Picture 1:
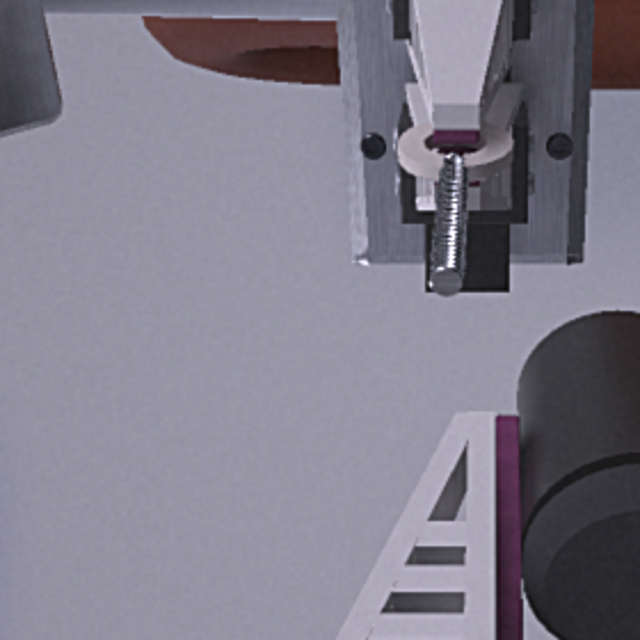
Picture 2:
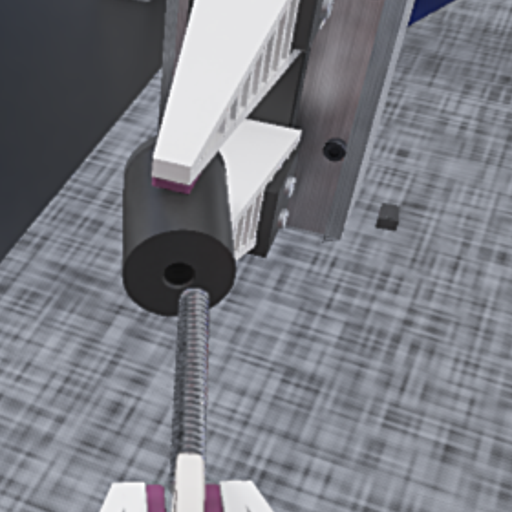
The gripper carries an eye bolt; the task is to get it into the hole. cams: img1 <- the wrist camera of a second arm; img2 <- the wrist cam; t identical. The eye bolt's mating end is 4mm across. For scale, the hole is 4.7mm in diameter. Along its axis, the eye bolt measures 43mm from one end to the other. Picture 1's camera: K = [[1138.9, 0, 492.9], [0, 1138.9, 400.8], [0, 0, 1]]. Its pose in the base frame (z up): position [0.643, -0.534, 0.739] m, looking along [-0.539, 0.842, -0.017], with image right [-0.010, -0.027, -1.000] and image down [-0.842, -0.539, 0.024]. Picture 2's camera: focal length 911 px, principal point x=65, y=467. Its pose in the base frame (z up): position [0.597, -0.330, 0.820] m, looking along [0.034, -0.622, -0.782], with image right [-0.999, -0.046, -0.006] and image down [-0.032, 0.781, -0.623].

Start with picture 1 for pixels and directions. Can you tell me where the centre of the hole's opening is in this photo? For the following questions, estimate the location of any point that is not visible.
x=611, y=394
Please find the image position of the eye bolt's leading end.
x=446, y=282
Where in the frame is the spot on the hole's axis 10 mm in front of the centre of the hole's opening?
x=603, y=341
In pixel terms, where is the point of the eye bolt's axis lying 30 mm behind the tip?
x=454, y=166
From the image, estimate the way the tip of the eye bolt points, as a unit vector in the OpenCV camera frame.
[0.00, 0.59, -0.80]
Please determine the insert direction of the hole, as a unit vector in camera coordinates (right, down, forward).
[0.00, 0.54, -0.84]
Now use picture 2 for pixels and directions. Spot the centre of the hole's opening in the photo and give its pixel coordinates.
x=178, y=275
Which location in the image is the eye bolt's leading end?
x=194, y=299
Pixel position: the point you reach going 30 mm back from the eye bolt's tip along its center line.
x=186, y=489
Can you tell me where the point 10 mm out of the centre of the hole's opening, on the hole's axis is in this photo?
x=180, y=320
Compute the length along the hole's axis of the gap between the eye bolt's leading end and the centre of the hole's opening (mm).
23 mm
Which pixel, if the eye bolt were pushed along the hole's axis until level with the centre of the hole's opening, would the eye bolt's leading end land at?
x=188, y=187
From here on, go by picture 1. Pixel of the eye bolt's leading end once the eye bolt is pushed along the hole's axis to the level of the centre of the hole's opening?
x=437, y=394
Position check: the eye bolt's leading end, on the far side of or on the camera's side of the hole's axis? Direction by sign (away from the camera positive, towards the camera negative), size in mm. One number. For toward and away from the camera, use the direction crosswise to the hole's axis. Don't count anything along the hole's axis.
-1
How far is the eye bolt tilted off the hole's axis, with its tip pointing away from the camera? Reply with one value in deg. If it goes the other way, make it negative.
4
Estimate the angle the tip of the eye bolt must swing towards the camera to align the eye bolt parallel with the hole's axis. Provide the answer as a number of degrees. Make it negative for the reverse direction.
4
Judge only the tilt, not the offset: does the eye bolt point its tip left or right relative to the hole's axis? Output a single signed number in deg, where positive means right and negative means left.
0
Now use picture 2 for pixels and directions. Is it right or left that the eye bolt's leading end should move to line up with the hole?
left
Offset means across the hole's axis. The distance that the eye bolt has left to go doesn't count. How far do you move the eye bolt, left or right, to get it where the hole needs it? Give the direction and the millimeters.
2 mm left
